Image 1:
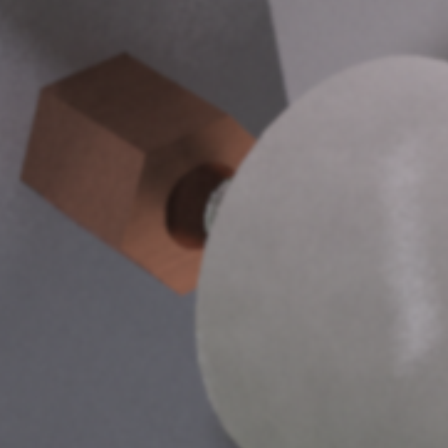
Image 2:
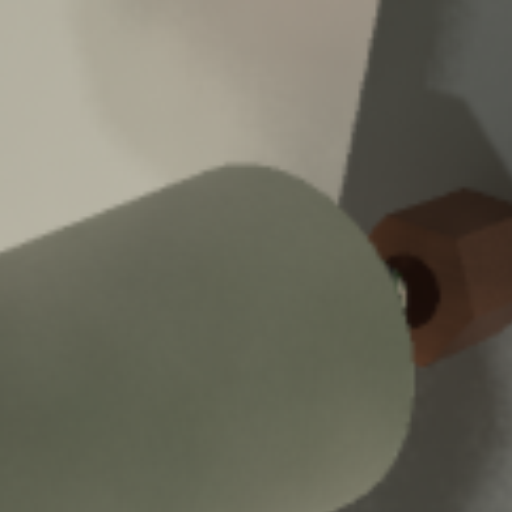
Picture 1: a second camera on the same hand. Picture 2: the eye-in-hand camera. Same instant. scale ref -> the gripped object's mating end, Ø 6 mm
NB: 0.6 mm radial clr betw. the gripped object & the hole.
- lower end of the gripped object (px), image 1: (235, 212)
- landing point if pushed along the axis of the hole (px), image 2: (394, 286)
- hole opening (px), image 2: (405, 291)
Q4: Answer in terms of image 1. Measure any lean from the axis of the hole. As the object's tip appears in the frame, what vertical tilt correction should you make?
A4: Tip tilted up
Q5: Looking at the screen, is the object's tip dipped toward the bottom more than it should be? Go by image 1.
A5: Yes
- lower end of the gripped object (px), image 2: (381, 291)
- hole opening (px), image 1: (205, 206)
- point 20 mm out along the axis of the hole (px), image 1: (376, 316)
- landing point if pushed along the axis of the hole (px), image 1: (218, 201)
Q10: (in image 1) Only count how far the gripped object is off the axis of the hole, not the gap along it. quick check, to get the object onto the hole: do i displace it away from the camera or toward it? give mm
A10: toward the camera, 1 mm
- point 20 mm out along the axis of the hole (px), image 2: (273, 344)
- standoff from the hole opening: 2 mm
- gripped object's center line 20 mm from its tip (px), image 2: (231, 357)
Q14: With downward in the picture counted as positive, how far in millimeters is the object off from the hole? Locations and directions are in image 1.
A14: -1 mm
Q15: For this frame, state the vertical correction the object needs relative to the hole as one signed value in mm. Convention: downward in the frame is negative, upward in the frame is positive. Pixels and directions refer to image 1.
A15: -1 mm
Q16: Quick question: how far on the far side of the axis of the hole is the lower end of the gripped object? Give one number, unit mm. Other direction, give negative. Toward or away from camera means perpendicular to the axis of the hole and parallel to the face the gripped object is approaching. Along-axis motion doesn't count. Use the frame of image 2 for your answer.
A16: 1
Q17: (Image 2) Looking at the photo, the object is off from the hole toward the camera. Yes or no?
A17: No
